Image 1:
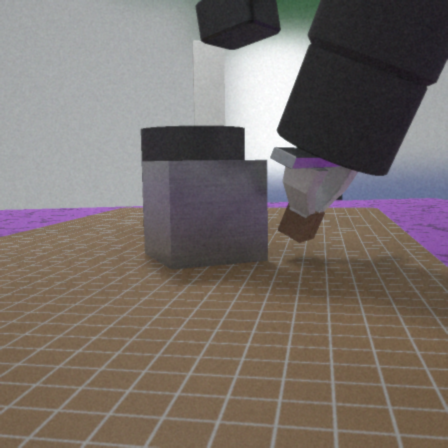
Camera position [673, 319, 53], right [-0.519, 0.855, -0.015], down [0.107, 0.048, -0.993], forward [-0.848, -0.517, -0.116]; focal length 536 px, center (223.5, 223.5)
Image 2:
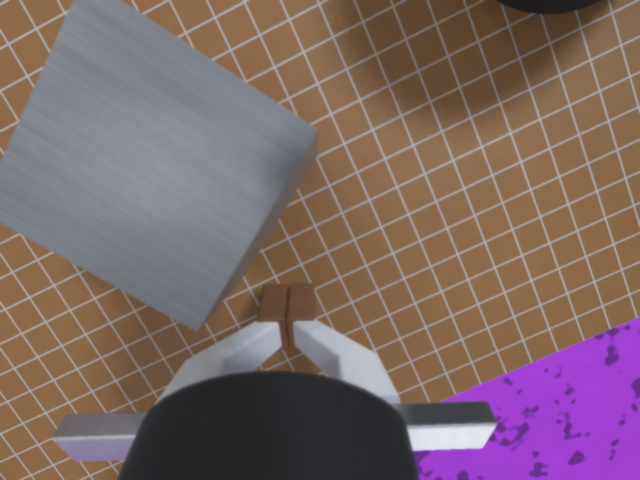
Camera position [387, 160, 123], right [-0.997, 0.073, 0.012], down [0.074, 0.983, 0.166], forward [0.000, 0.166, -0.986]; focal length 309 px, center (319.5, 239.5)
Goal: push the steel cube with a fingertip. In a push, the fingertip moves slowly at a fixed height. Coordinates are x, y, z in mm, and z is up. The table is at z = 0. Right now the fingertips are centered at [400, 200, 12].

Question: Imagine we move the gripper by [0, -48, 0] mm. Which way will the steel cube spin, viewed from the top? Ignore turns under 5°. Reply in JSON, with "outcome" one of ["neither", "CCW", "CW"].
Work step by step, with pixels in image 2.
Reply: The push goes from [290, 298] to [276, 166].
In image 2, it goes mostly up.
The center of mass is at [194, 175]. Projected to the push's height, it's at [210, 177].
The push's line passes right of the center of mass.
Pushing up, right of the center of mass, turns it counterclockwise.
Answer: {"outcome": "CCW"}
